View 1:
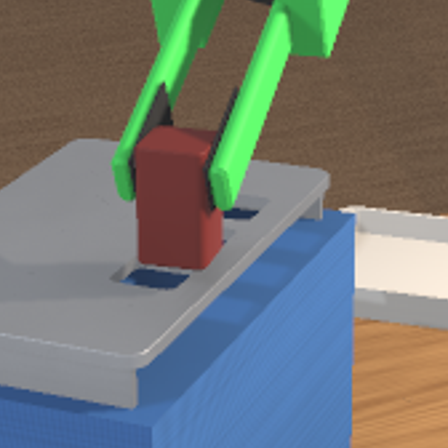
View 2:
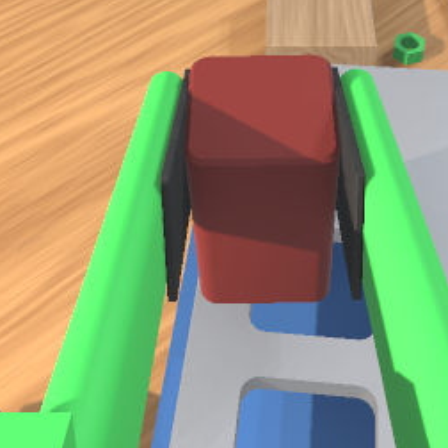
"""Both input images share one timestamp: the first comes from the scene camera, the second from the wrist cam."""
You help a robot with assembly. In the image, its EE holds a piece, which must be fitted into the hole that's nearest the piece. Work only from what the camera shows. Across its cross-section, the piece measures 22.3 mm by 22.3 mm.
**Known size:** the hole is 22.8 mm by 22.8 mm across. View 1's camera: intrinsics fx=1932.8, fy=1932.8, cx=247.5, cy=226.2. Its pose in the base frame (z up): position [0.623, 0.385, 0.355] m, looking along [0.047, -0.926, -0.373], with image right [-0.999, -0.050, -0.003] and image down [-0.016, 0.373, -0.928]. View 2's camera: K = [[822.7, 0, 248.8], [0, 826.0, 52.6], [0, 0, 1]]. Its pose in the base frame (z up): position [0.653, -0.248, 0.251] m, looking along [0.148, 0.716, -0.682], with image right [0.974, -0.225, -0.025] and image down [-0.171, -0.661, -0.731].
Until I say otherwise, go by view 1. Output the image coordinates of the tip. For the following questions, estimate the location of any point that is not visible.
(180, 254)

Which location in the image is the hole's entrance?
(154, 272)

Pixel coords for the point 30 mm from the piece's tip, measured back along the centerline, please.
(179, 163)

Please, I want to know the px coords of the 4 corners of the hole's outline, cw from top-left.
(106, 280), (137, 254), (202, 264), (173, 291)

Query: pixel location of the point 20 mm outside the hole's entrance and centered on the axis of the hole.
(153, 212)

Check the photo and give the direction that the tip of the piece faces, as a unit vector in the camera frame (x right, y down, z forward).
[0.00, 0.93, 0.37]

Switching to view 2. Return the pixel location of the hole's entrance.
(314, 278)

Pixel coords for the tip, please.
(264, 249)

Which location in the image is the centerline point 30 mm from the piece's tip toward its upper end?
(262, 139)

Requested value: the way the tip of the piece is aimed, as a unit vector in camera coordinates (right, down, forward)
[0.02, 0.73, 0.68]

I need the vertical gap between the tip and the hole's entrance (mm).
7.6 mm

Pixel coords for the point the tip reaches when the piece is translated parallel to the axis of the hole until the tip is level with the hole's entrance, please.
(264, 272)

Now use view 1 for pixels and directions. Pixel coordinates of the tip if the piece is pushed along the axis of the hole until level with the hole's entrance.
(181, 277)

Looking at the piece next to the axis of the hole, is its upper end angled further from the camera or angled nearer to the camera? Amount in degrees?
0 deg

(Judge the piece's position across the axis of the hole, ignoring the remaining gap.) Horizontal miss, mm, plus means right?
8.3 mm

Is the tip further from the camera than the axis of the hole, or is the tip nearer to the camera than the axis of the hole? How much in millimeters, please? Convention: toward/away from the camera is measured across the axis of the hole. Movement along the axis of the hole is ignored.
Nearer, 4.3 mm

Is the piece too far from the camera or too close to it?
Too close to the camera, by 4.3 mm.

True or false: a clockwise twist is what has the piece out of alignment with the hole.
False

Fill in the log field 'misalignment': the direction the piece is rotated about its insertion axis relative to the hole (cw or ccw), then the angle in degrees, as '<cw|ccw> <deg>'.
ccw 6
